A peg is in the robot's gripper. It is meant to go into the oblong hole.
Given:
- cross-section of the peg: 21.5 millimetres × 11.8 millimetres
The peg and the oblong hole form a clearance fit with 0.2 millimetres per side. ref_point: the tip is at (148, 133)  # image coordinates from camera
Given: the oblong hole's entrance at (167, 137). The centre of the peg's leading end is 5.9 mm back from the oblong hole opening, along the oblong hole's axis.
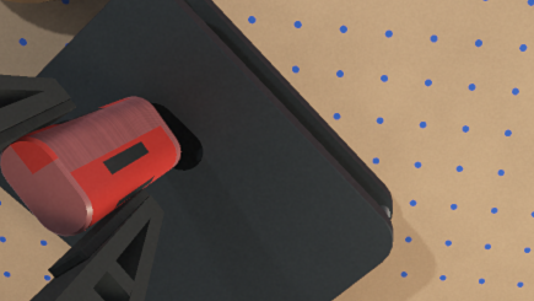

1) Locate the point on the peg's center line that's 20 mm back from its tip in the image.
(108, 155)

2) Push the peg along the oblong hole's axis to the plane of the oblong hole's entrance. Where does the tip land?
(157, 126)

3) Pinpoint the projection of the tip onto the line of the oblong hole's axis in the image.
(159, 144)

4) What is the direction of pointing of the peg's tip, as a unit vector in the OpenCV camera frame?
[0.05, -0.25, 0.97]

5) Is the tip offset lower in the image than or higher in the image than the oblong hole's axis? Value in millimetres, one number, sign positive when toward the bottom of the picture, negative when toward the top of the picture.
-3.0

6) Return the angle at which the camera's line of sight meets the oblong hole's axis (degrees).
28

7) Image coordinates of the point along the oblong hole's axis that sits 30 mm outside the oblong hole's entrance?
(118, 179)

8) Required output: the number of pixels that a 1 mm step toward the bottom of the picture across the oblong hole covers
3.5

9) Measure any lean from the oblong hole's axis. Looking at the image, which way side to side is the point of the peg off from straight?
Right

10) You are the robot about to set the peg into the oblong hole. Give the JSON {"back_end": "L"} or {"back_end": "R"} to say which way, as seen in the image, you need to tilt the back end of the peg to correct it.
{"back_end": "R"}

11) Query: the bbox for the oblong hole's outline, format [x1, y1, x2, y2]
[131, 103, 203, 170]

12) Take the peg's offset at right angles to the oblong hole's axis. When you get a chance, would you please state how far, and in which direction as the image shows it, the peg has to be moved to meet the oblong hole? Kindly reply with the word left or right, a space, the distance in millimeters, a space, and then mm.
right 2.4 mm

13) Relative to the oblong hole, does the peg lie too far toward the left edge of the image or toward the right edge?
It lies too far toward the left edge.

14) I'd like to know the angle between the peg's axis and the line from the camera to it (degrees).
30

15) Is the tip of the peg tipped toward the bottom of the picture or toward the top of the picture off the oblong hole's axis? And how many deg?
4° down

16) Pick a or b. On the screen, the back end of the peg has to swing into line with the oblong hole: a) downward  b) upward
a

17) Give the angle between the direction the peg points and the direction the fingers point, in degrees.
5

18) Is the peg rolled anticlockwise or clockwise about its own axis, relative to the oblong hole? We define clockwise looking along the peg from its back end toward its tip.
clockwise

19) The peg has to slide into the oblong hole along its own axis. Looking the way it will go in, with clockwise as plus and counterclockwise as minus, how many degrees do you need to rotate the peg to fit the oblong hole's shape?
-9°
